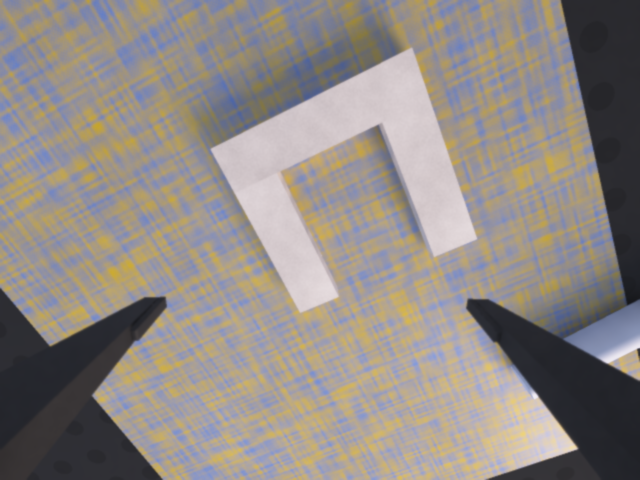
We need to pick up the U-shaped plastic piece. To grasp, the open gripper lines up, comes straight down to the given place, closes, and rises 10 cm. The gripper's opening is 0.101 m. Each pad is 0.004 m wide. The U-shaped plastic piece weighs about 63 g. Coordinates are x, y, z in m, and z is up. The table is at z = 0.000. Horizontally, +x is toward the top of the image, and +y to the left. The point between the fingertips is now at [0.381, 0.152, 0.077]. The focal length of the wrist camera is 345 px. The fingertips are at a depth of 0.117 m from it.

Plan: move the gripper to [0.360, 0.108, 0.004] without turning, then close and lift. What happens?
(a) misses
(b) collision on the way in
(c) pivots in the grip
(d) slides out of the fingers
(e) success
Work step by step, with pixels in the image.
Open fingertips: [304, 272] and [485, 273]
Their height above the table: 0.004 m
Way in: a finger hits the U-shaped plastic piece at [303, 281].
Answer: b
